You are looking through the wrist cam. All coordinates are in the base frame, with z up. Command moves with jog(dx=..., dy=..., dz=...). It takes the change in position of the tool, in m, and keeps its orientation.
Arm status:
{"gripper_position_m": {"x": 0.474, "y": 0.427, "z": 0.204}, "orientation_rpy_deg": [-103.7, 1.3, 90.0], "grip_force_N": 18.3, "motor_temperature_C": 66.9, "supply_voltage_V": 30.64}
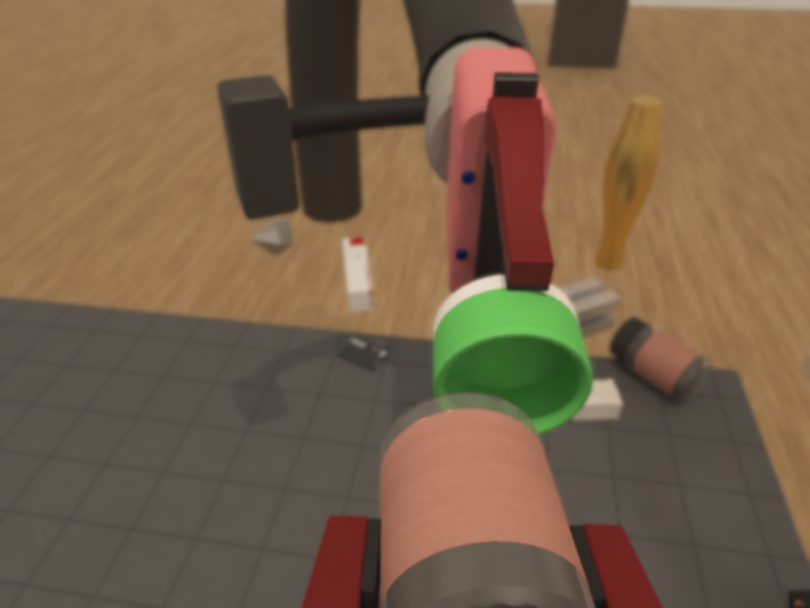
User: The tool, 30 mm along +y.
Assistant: jog(dx=0.000, dy=0.030, dz=0.000)
